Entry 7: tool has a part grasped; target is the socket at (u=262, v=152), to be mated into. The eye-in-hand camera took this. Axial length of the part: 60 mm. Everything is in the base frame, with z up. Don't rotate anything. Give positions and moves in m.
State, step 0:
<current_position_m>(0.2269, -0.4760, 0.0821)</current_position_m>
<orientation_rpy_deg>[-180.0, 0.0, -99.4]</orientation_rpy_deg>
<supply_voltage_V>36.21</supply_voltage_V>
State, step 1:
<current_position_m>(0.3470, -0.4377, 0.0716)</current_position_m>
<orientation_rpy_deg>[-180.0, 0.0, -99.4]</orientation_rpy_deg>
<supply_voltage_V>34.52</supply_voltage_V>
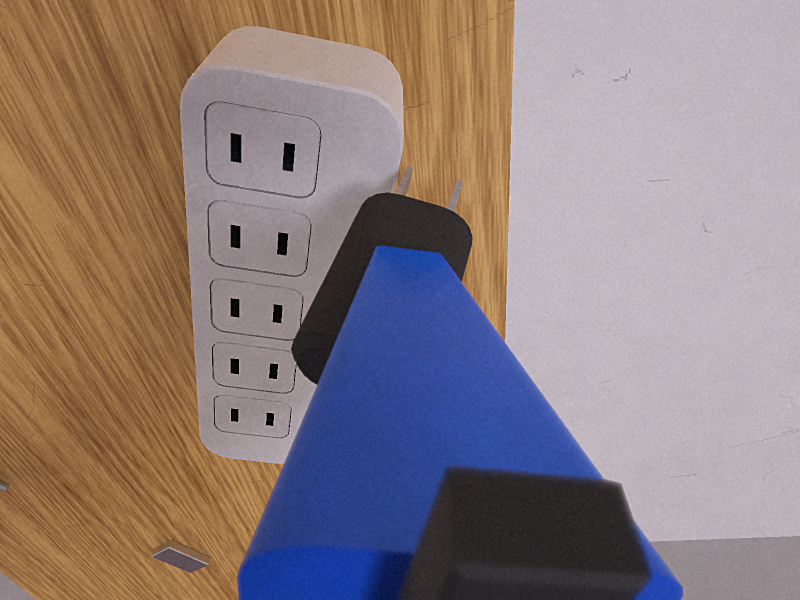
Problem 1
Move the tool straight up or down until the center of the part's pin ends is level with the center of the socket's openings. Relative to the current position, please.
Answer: (0.0000, 0.0000, -0.0023)

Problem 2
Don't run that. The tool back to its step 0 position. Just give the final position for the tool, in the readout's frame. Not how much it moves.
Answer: (0.2269, -0.4760, 0.0821)
